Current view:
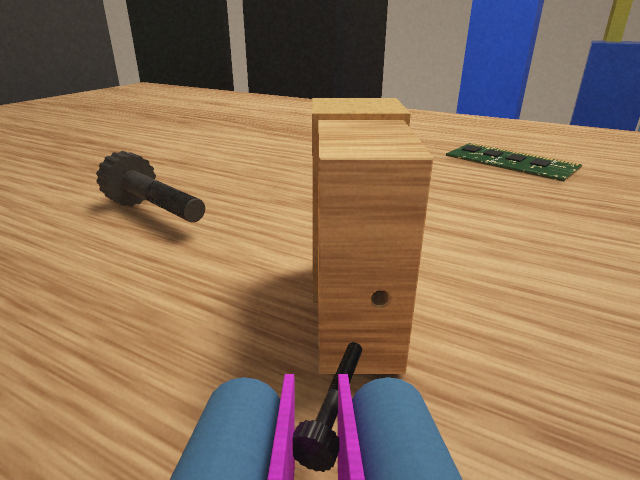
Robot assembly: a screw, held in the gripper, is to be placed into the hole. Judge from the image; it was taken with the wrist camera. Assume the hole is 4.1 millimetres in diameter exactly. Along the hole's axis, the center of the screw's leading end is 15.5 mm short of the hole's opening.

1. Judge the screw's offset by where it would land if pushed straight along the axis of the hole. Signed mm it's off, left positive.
7 mm
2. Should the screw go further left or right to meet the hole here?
right
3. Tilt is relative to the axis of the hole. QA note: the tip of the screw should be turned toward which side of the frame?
Left
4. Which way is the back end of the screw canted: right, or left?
It's canted left.
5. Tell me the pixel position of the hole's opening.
[380, 299]
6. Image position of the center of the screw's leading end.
[355, 347]
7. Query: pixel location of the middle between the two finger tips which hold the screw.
[316, 421]
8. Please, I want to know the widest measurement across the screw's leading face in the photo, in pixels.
16 px
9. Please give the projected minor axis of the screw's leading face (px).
12 px
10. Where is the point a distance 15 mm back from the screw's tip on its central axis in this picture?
[330, 407]
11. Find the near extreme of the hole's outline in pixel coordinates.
[379, 291]
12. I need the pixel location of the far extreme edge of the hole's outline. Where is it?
[381, 306]
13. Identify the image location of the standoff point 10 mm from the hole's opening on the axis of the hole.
[386, 328]
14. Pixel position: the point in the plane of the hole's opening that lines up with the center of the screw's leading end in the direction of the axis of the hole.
[349, 300]
